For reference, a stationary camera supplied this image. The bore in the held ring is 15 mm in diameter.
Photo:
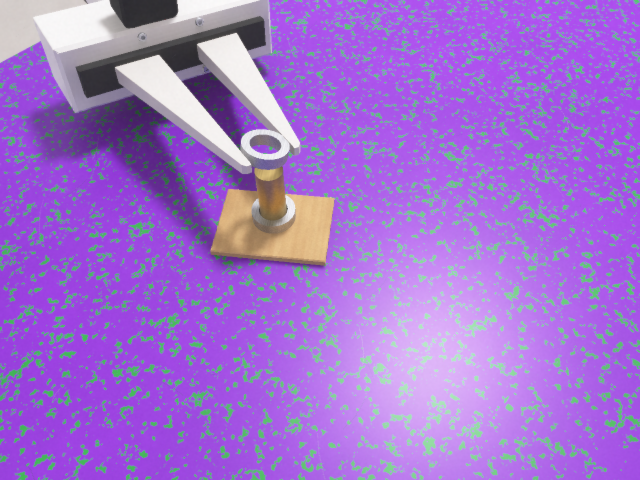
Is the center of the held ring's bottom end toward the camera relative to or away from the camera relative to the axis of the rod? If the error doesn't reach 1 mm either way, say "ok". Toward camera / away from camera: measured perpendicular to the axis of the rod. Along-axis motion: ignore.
Away

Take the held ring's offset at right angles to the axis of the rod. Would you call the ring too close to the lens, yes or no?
No

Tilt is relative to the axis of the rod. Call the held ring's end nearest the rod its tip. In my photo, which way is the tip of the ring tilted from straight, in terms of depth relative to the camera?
Toward the camera

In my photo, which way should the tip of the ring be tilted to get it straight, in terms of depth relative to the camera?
Away from the camera

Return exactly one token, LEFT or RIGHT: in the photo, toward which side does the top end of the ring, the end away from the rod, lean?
RIGHT
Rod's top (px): (268, 170)
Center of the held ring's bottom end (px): (264, 154)
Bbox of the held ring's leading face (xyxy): [240, 139, 287, 170]
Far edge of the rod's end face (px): (267, 159)
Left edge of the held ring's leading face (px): (240, 153)
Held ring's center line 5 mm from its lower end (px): (265, 146)
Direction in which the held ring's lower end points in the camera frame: [-0.18, 0.69, 0.71]
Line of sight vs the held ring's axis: 52.0°
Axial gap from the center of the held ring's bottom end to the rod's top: 6.1 mm
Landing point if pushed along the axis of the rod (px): (265, 163)
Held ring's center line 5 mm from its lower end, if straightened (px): (263, 147)
